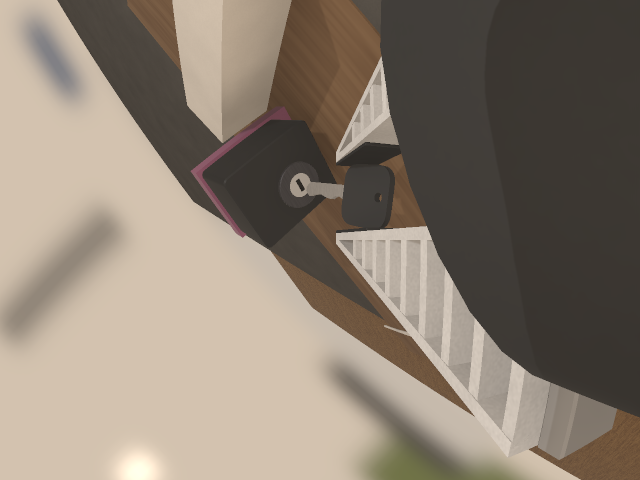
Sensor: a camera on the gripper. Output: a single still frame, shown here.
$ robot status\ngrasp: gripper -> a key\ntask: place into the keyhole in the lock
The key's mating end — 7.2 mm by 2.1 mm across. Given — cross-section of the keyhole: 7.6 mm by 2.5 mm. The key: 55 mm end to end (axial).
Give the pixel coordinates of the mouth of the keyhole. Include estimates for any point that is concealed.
(300, 185)

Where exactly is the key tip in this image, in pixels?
(308, 188)

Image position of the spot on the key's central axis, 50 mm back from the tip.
(381, 198)

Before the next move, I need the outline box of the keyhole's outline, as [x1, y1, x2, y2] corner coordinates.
[295, 178, 305, 191]

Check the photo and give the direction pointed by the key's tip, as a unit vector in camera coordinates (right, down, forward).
[-0.61, -0.18, 0.77]

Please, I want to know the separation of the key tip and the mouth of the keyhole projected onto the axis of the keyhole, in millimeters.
12.9 mm

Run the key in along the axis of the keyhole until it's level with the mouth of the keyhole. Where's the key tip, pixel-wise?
(294, 184)

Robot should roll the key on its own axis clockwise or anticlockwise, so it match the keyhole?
anticlockwise

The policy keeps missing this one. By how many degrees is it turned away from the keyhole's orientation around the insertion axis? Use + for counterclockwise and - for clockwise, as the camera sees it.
-44°

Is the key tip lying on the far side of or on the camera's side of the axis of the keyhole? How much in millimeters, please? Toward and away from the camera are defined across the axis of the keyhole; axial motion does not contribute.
Camera's side, 3.9 mm
